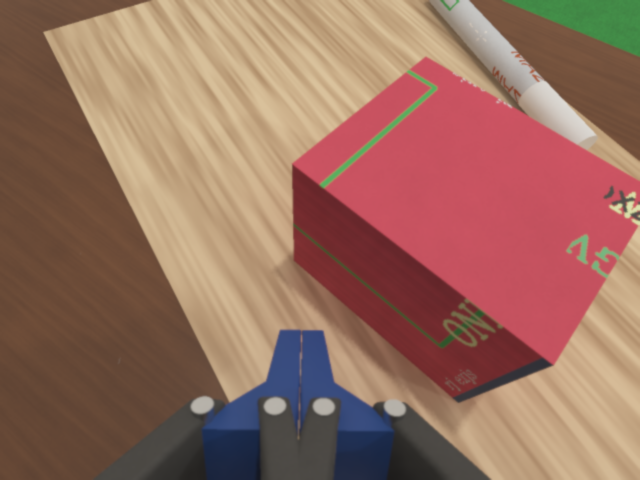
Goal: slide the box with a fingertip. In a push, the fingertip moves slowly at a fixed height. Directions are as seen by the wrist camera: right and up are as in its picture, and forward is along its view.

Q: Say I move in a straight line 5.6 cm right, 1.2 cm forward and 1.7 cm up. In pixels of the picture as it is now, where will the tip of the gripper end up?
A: (476, 296)

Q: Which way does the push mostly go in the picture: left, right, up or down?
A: right

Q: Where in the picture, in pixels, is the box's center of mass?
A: (442, 232)

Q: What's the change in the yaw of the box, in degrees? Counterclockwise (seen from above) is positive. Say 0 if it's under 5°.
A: 25
